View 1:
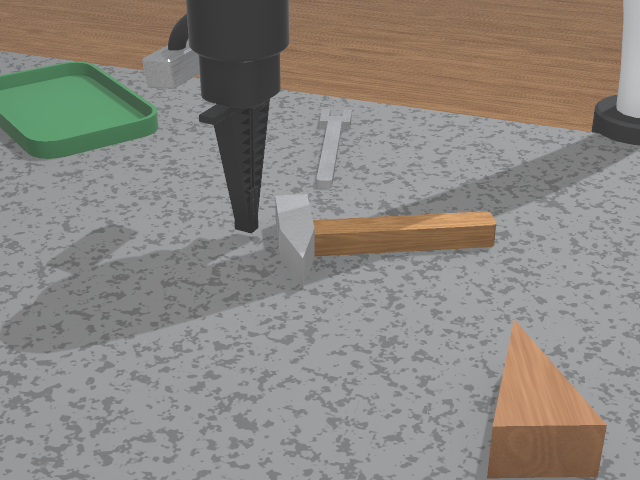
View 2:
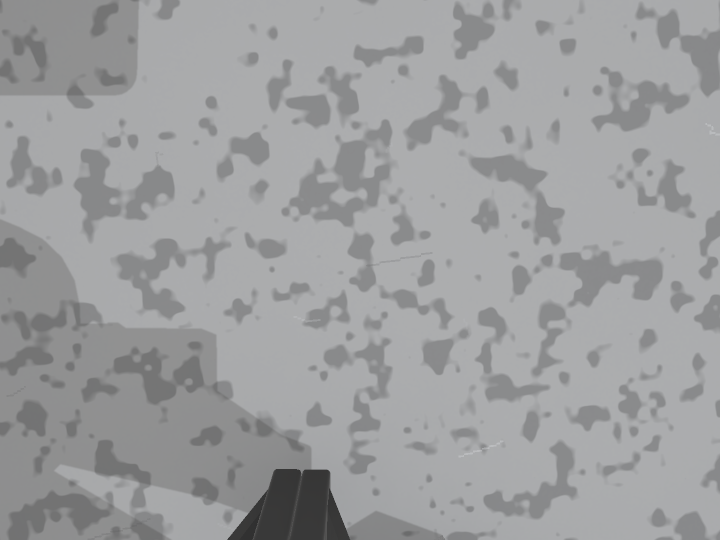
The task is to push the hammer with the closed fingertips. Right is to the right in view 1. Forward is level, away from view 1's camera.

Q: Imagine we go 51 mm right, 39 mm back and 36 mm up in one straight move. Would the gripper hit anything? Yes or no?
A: Yes
